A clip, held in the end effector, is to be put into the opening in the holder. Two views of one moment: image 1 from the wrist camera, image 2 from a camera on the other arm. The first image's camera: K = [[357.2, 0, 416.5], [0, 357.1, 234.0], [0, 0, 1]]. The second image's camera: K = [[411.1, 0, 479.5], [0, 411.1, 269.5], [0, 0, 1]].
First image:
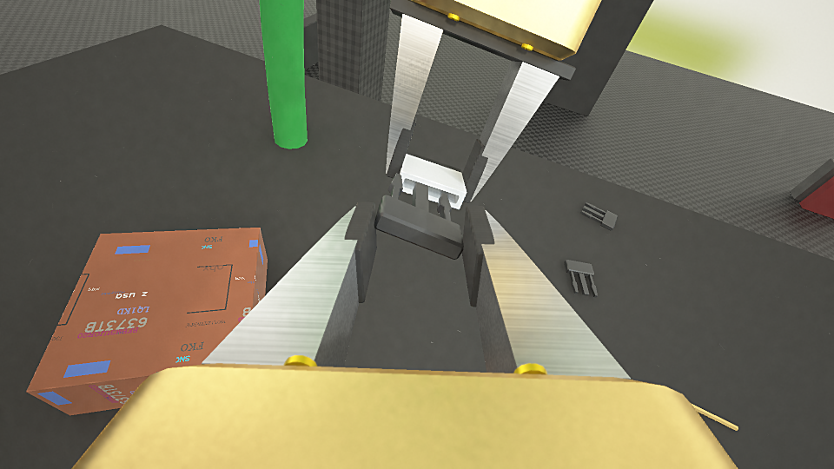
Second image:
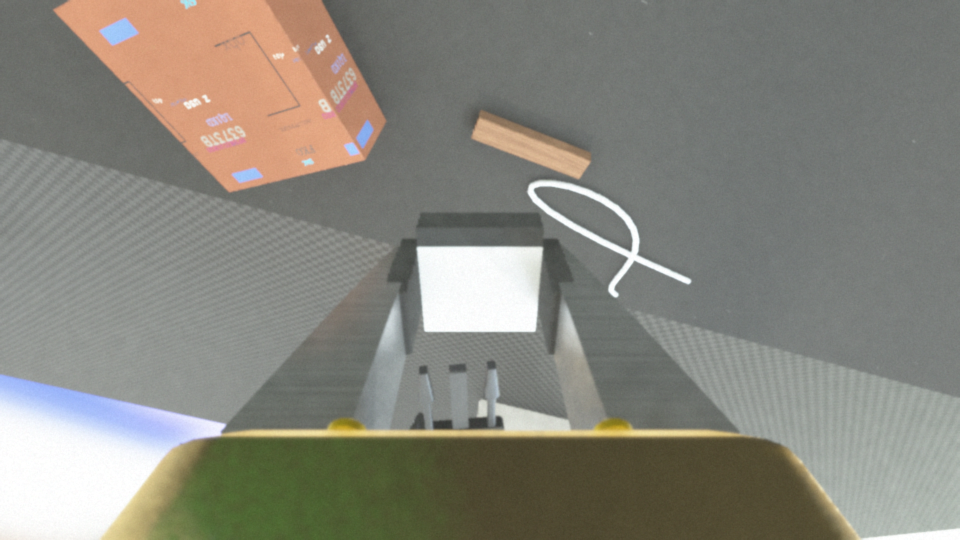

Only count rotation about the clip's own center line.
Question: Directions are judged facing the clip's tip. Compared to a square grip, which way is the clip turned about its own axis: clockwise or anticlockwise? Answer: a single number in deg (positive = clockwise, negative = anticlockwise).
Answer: -23
